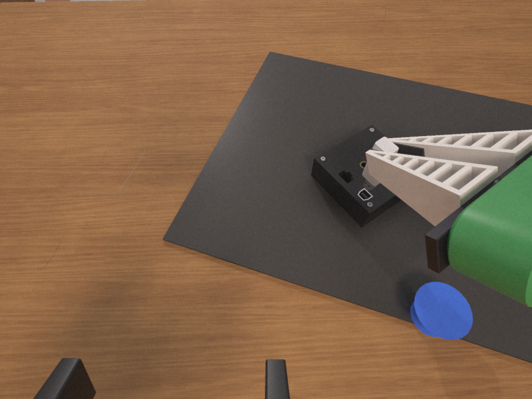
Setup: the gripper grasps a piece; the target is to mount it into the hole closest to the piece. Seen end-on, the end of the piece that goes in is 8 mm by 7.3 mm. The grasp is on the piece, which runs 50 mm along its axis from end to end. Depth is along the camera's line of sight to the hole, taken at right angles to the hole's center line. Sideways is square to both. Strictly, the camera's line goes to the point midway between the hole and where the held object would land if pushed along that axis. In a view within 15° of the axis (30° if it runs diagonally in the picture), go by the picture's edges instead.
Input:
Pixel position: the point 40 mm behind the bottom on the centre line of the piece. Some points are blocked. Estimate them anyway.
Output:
[382, 154]
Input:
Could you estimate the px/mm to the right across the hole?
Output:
1.3
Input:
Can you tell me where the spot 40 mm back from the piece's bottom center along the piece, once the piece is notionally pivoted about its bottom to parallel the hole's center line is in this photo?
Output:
[384, 152]
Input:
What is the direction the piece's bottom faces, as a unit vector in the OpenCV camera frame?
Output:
[0.04, 0.50, 0.87]
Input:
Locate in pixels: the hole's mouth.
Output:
[364, 194]
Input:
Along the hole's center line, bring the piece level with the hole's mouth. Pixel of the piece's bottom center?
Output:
[364, 194]
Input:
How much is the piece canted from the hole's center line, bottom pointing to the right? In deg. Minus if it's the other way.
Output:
0.6
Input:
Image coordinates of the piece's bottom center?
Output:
[368, 186]
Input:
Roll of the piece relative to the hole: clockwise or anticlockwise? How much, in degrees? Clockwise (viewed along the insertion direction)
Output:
Hard to tell from this view: probably between 19.0° clockwise and 11.0° anticlockwise. I'd look again from closer, or from another side.
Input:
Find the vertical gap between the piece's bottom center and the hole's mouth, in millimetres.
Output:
13 mm
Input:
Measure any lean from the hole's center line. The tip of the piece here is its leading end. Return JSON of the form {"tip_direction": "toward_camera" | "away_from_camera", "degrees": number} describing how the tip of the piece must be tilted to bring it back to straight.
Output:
{"tip_direction": "toward_camera", "degrees": 3.1}
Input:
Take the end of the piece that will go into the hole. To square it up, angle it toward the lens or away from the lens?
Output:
Toward the lens
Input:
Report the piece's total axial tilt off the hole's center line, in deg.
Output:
3.2°
